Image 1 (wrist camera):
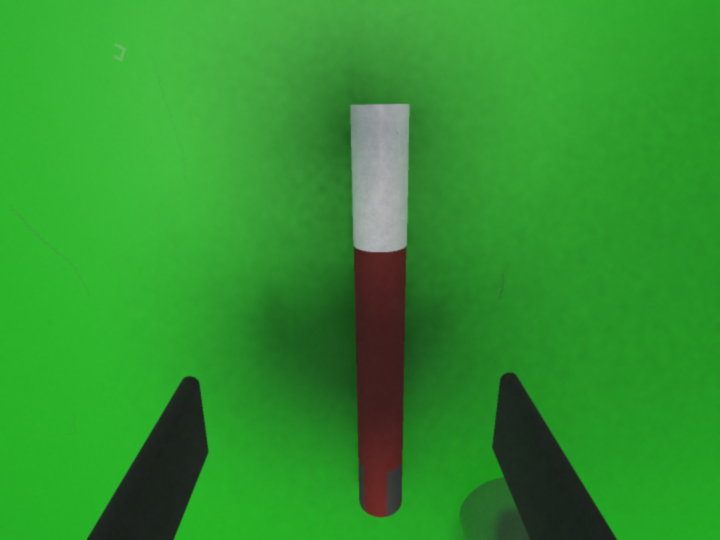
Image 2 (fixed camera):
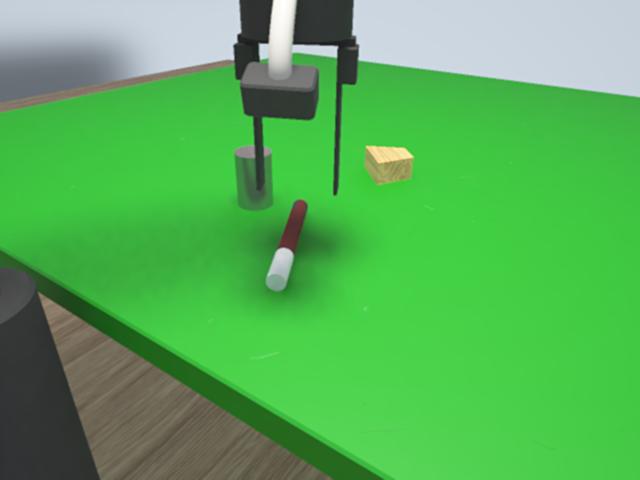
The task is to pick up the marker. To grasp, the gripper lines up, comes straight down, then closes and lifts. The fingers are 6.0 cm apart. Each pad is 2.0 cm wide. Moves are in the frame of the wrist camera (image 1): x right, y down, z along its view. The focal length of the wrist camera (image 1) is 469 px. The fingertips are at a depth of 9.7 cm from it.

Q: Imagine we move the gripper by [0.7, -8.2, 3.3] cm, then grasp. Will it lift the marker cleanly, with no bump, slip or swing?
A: Yes.

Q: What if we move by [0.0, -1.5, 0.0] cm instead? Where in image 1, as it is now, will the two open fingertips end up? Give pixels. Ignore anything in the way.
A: [205, 344] and [494, 341]

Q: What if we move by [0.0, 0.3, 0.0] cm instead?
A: [205, 429] and [494, 425]

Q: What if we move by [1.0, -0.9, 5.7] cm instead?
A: [294, 333] and [476, 331]
